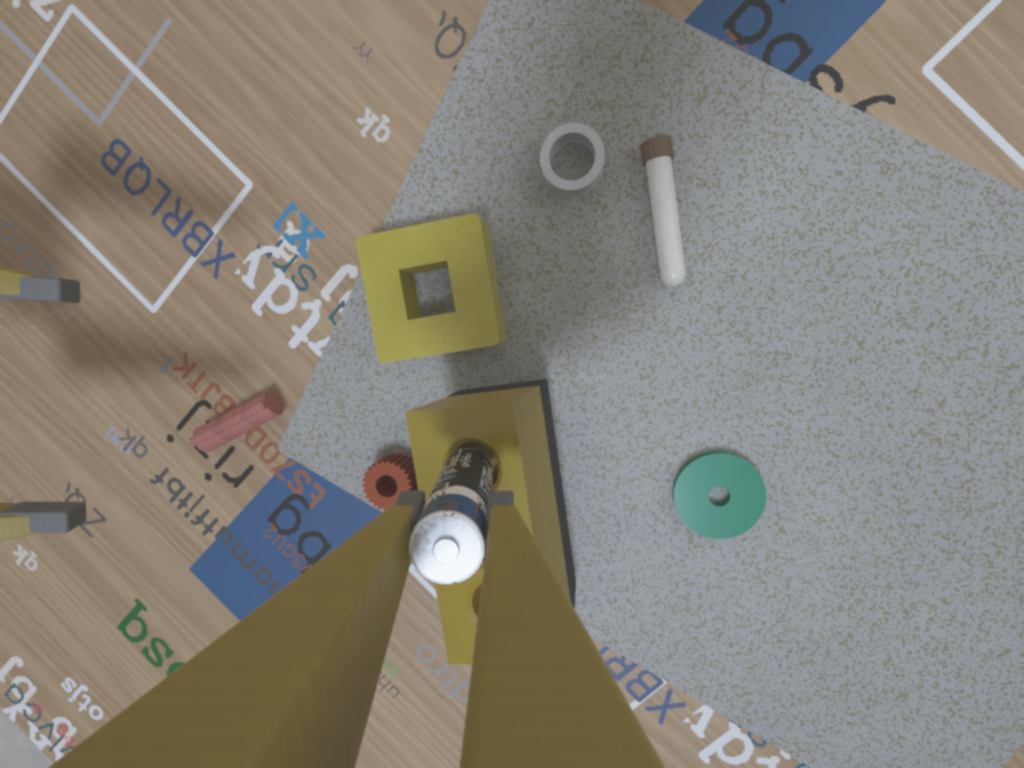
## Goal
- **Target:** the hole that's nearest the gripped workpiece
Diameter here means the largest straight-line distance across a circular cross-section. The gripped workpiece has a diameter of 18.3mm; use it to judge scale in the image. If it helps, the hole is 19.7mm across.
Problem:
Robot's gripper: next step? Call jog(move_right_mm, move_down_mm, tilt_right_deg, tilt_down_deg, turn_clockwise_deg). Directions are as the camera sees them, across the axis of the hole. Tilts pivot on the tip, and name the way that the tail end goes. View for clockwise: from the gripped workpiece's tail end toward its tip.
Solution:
jog(0.3, -0.4, -17, 1, 0)
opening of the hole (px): (471, 469)
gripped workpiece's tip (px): (468, 472)
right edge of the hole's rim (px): (497, 471)
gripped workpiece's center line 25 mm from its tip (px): (462, 494)
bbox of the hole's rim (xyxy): [447, 443, 497, 494]
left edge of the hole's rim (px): (447, 467)
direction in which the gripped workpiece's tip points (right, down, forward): [0.00, -0.13, 0.99]
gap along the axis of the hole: 2.6 mm
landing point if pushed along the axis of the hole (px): (471, 470)
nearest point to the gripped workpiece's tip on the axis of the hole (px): (469, 471)
